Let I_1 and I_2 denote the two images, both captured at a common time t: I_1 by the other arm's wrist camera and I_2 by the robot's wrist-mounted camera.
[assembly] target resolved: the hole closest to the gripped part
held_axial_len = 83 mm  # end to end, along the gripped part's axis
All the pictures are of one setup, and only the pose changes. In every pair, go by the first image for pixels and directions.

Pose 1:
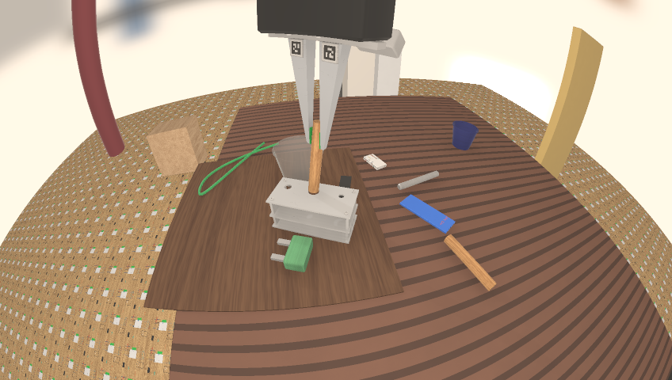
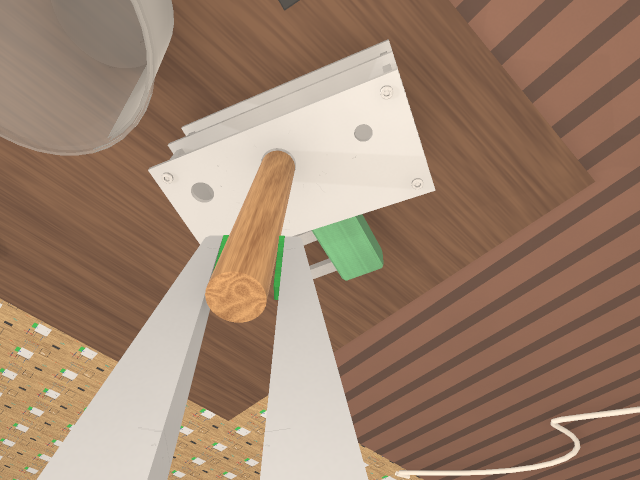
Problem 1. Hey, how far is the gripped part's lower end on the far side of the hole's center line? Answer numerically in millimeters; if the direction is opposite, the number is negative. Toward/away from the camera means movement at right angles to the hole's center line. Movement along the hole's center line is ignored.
-0.2
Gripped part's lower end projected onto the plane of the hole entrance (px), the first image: [313, 191]

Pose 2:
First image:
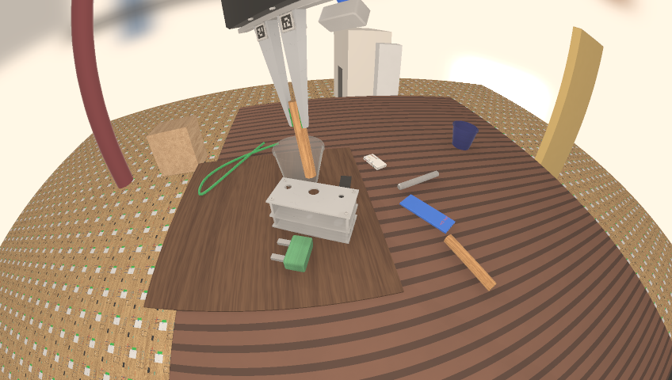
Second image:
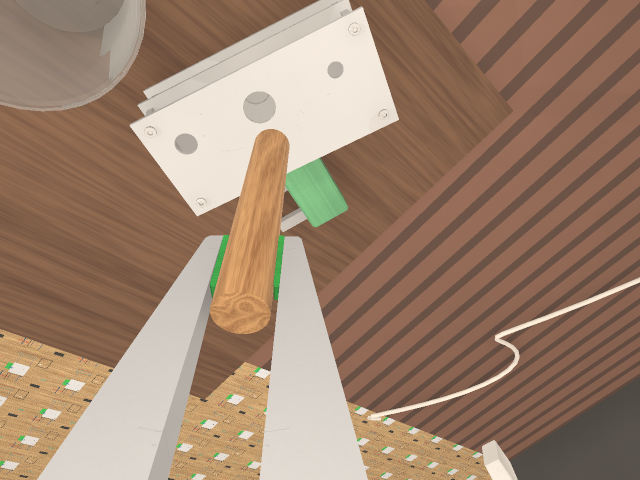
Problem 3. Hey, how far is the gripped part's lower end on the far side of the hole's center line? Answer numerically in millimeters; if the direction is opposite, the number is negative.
-4.7
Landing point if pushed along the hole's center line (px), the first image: [312, 193]

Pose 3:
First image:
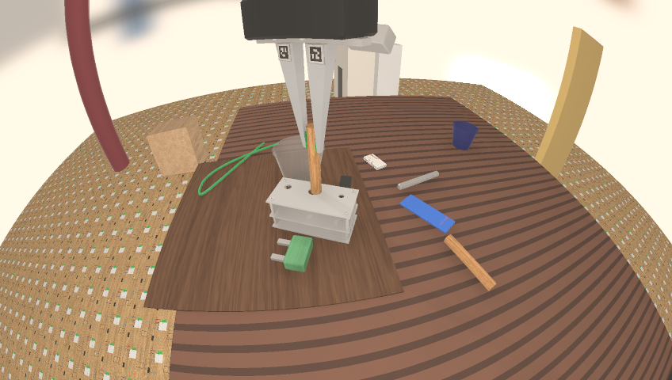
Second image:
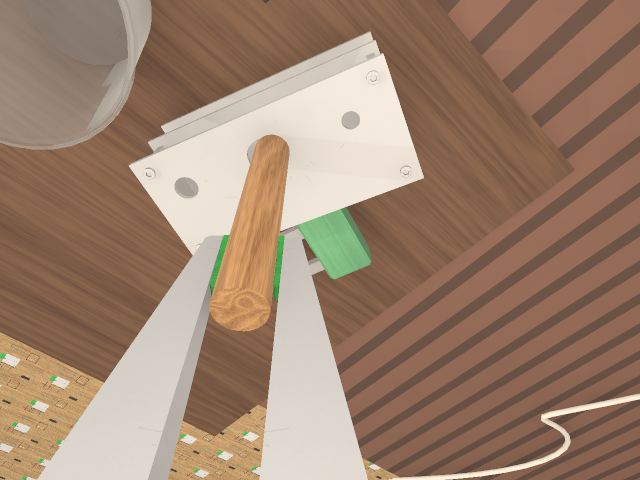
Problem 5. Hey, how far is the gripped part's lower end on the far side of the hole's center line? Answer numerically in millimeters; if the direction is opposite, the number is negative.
-0.7
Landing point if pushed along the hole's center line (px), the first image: [316, 191]
